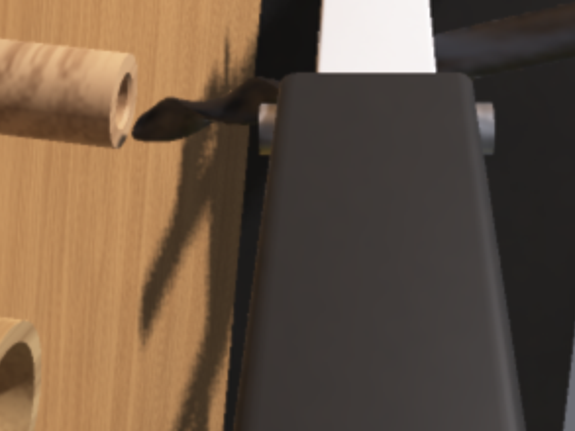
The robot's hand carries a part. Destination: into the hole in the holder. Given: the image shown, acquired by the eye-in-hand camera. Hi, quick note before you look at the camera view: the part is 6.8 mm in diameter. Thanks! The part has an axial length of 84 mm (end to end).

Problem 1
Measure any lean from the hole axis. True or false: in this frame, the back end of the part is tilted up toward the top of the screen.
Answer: True

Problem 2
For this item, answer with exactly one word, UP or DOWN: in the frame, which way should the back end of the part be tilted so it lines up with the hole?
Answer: DOWN

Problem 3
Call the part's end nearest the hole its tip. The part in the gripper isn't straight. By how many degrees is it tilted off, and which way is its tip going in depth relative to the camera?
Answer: 32°, tip away from the camera

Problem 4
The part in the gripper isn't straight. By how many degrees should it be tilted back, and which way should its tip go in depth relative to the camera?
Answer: 32°, tip toward the camera

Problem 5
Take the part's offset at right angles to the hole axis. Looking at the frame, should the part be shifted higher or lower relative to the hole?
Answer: Higher

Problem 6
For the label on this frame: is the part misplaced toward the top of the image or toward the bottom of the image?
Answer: Bottom

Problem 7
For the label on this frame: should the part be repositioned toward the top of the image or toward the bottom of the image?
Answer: Top
